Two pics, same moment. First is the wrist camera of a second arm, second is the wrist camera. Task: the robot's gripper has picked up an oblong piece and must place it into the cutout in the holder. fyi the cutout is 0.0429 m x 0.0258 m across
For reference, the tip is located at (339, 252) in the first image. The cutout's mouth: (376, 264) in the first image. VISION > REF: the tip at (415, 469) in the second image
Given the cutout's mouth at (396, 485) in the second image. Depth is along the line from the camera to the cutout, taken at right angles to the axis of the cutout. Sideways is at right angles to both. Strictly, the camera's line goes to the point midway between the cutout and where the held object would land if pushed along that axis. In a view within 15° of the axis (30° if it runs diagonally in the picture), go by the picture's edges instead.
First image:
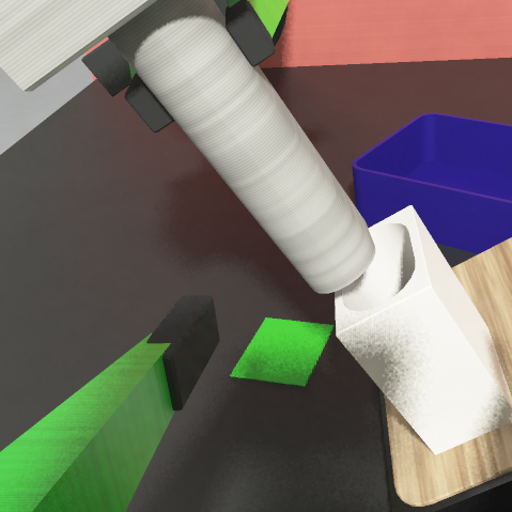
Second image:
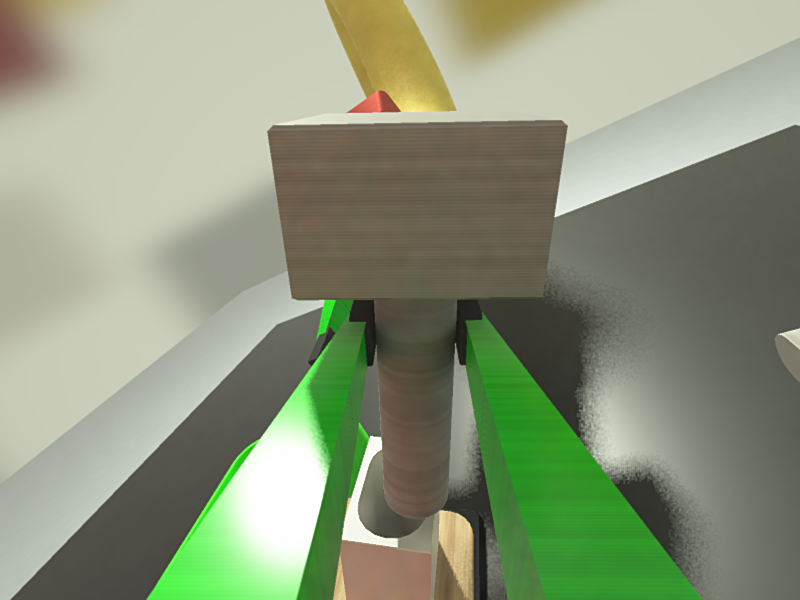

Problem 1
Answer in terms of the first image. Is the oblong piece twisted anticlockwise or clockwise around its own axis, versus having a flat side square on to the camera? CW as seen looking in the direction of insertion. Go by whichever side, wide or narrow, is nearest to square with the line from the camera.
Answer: clockwise

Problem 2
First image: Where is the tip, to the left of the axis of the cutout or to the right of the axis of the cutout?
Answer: left

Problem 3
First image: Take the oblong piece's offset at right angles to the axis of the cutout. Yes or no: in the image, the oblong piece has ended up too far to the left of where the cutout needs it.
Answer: Yes

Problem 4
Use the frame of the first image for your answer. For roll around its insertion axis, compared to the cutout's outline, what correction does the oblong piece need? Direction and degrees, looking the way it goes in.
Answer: Clockwise 7.7°

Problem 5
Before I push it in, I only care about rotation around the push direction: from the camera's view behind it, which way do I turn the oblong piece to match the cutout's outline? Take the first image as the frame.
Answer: Clockwise

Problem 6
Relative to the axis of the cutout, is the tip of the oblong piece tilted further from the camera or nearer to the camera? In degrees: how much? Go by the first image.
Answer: 0.0°
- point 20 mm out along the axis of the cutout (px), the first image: (342, 216)
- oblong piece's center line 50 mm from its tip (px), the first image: (238, 117)
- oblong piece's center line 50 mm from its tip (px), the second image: (415, 357)
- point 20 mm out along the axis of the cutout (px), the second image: (395, 447)
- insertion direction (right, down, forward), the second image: [0.02, 0.90, 0.44]
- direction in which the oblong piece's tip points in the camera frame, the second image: [0.02, 0.90, 0.44]
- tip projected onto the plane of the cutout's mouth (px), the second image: (415, 488)
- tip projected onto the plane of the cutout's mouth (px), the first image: (355, 274)
